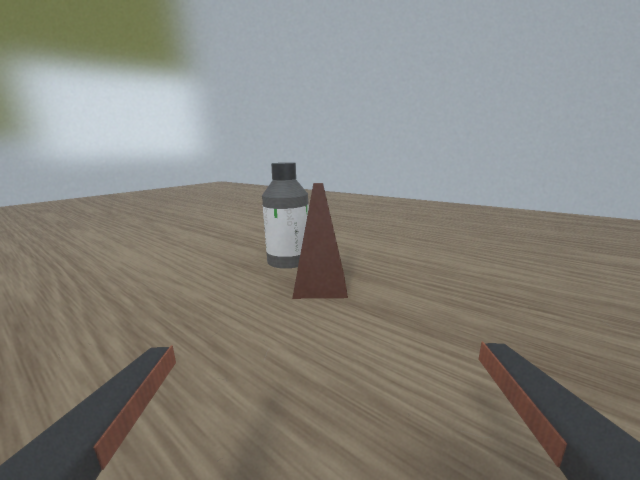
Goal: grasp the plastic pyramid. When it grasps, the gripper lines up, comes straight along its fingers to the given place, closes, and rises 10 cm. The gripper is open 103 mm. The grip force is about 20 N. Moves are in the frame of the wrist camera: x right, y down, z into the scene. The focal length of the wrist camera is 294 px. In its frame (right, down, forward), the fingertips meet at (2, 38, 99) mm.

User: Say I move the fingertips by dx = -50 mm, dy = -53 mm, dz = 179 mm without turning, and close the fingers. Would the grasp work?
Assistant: No

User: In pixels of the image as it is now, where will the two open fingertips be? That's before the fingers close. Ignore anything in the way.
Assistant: (214, 224) and (323, 223)
